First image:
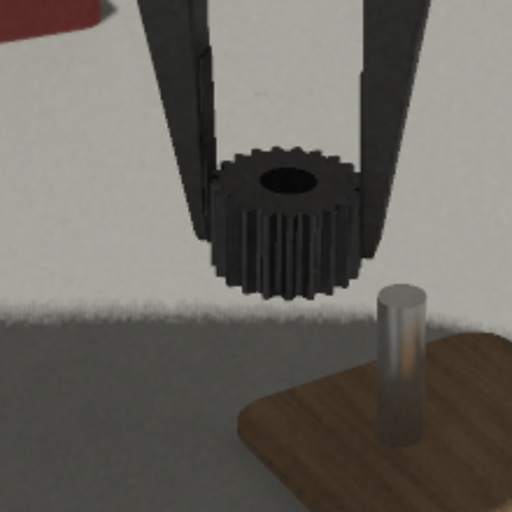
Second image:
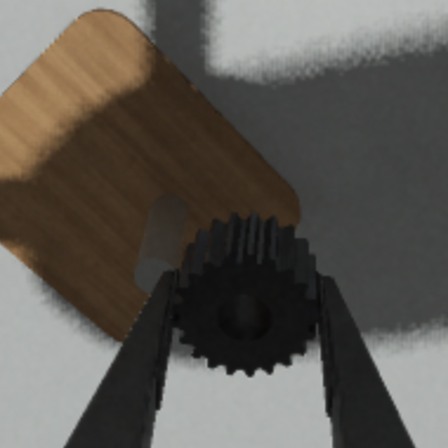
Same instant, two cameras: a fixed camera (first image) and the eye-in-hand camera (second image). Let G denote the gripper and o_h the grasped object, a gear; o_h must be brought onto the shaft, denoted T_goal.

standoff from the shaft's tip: 8.6 mm
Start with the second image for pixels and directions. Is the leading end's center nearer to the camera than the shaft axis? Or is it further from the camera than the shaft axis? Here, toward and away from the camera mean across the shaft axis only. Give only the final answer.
nearer
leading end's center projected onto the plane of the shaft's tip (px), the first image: (287, 303)
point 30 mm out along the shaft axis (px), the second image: (137, 360)
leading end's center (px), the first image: (286, 262)
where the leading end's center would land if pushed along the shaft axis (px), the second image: (250, 251)
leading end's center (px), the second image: (249, 272)
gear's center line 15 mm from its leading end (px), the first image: (288, 190)
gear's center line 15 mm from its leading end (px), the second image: (245, 312)
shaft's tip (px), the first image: (402, 296)
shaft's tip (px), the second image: (155, 277)
